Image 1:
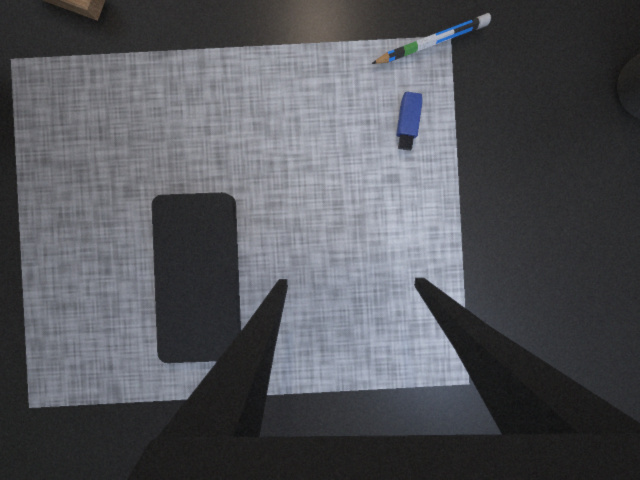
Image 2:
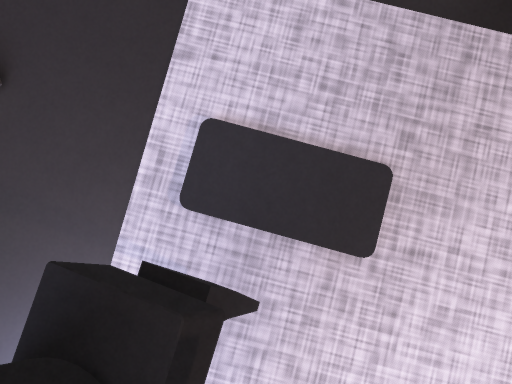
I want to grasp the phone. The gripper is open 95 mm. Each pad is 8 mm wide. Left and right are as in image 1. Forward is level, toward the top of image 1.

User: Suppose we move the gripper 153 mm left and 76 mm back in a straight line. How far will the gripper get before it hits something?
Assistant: All the way
